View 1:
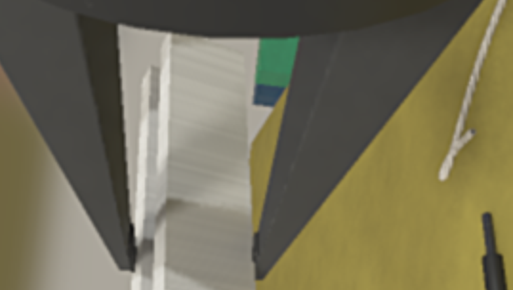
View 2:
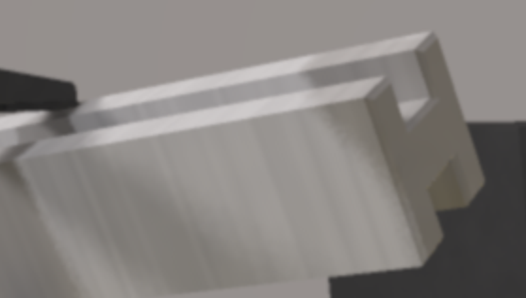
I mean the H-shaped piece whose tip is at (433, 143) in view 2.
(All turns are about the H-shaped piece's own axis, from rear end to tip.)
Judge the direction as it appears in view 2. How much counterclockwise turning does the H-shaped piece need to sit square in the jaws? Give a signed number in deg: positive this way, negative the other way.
-22
